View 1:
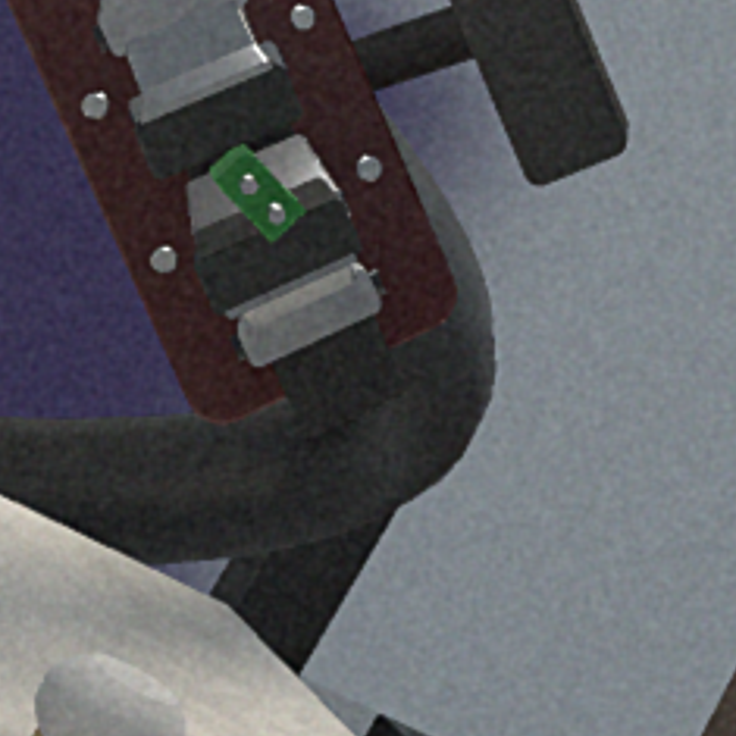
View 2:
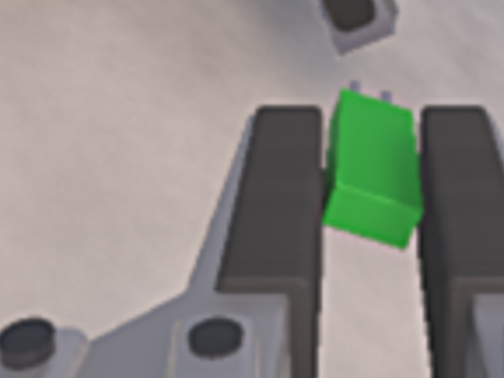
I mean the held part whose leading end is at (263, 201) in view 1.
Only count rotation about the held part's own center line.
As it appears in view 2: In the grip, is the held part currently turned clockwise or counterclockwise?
clockwise
